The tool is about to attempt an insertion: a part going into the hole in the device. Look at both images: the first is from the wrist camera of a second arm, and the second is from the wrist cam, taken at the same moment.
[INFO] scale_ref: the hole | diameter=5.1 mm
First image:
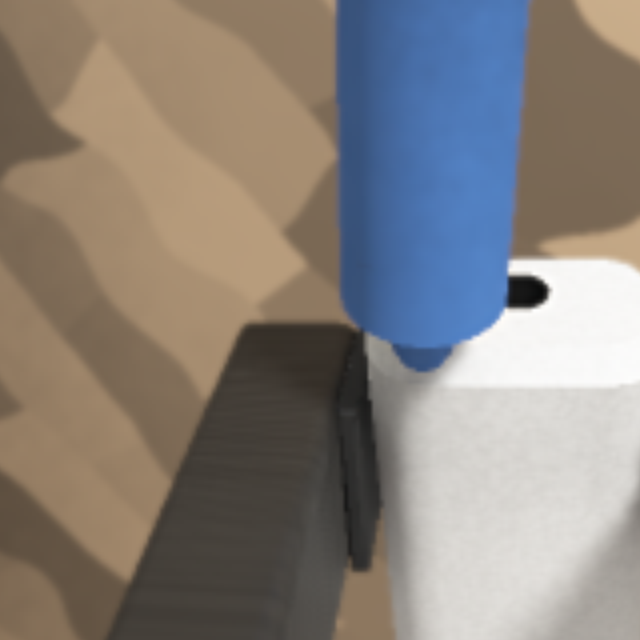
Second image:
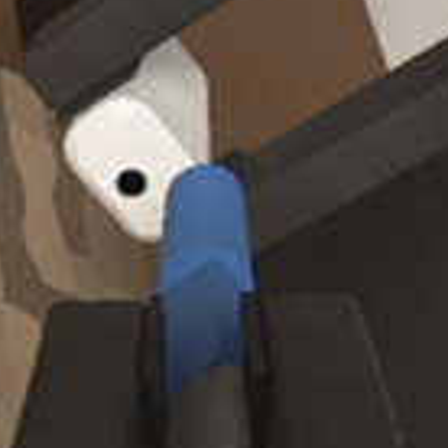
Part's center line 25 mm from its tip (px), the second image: [204, 256]
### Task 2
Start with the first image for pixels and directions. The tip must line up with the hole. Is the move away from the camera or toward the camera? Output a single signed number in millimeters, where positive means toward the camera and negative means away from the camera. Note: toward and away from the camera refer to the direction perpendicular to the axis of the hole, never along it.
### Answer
-8.4
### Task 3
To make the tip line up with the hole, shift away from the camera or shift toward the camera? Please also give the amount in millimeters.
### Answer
8.4 mm away
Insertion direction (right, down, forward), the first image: [0.00, 0.87, 0.49]
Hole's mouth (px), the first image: [518, 291]
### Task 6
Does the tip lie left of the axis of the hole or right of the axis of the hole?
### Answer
Left
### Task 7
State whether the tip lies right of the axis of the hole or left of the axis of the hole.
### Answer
Left
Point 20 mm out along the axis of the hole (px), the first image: [518, 62]
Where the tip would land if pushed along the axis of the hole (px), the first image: [422, 359]
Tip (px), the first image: [422, 356]
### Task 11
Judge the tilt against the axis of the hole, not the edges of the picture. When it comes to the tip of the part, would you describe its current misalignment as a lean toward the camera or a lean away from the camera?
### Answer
Away
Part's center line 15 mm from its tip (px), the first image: [426, 185]
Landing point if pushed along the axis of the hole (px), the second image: [204, 185]
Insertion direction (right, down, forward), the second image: [0.01, -0.42, 0.91]
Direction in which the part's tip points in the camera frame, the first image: [-0.07, 0.85, 0.52]
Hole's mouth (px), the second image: [131, 183]
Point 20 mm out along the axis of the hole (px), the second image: [123, 246]
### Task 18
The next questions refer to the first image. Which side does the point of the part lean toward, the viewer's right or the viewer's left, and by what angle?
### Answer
The viewer's left, 4°
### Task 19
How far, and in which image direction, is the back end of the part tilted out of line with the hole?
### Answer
4° to the right
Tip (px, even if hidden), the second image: [204, 186]
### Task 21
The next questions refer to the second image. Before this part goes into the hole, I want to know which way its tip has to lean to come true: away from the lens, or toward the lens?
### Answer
Toward the lens
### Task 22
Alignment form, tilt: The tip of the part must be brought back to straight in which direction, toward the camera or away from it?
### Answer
The tip must be brought back 4° toward the camera.
